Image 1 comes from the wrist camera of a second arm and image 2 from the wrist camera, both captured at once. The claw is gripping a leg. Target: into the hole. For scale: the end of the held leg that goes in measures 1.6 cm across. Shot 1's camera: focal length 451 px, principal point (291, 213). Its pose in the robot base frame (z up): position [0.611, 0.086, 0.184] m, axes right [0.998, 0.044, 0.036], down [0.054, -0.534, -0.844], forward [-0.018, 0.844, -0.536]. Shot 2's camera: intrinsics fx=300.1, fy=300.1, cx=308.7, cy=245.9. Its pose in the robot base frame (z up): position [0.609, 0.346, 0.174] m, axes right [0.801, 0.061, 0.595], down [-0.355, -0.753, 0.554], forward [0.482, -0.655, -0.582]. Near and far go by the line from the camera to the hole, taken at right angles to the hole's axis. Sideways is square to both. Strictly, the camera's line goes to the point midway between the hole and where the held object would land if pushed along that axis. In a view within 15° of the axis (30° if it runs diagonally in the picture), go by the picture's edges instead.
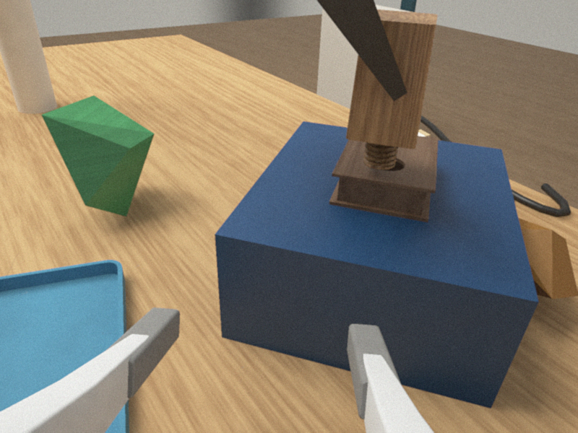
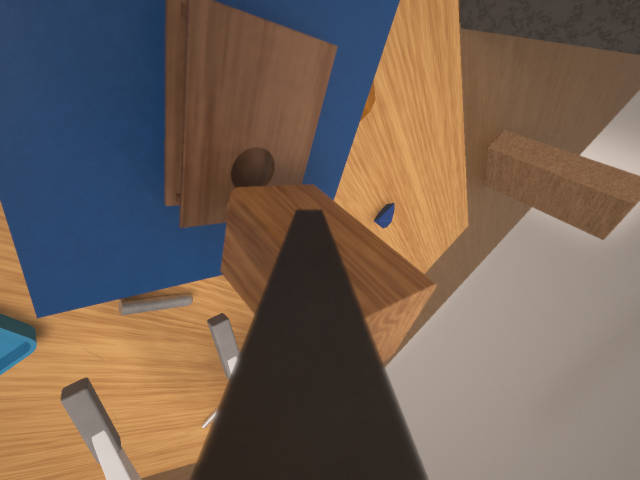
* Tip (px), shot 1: (379, 163)
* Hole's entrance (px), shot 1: (387, 163)
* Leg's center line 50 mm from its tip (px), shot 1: (395, 56)
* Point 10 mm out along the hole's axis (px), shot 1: (390, 145)
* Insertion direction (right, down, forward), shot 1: [-0.04, 0.84, 0.54]
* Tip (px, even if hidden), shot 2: (246, 205)
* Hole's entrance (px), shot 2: (253, 171)
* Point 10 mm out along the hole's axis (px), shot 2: (268, 183)
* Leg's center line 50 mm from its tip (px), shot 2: (336, 296)
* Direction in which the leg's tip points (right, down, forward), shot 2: [-0.60, -0.55, 0.58]
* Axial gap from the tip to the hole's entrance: 4.5 mm
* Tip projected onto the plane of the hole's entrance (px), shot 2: (240, 199)
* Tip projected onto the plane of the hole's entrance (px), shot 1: (377, 171)
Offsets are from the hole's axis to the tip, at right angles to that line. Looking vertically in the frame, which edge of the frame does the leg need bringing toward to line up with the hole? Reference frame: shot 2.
The top edge
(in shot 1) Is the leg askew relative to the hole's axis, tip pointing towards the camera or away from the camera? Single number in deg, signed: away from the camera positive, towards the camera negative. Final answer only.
0.0
